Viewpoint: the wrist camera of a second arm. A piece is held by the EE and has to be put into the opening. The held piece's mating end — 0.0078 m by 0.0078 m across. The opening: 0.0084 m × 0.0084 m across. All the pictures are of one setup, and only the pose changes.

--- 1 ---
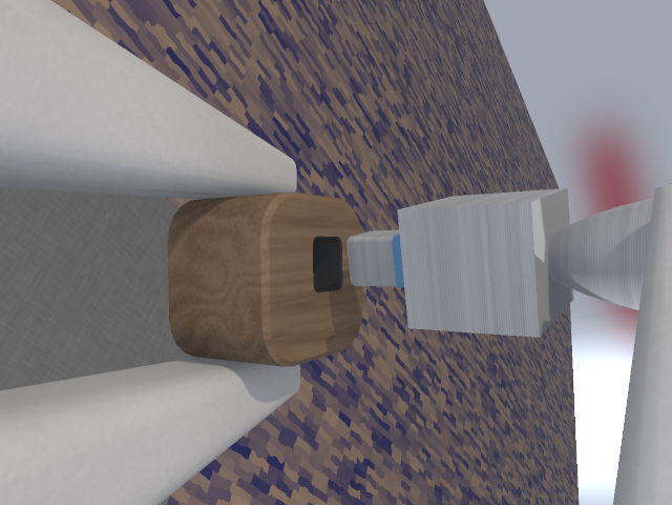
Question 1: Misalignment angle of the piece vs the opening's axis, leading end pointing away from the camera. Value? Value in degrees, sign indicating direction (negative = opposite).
+2
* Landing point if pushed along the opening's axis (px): (332, 258)

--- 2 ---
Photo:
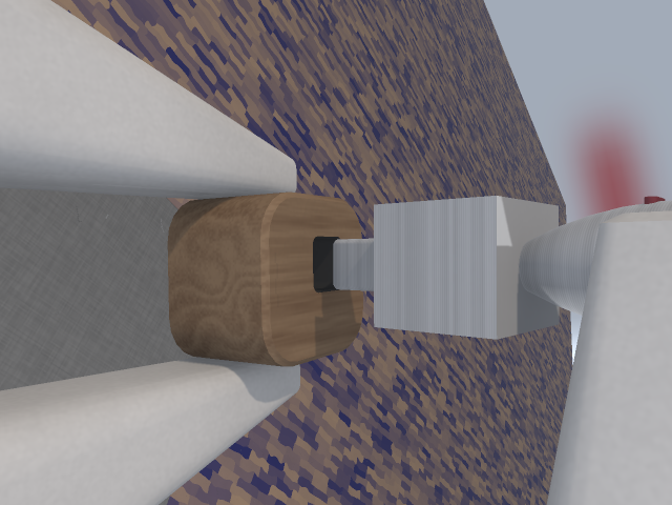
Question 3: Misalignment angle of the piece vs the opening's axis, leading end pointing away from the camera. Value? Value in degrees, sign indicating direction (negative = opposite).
+10
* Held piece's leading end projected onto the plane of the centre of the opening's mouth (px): (328, 264)
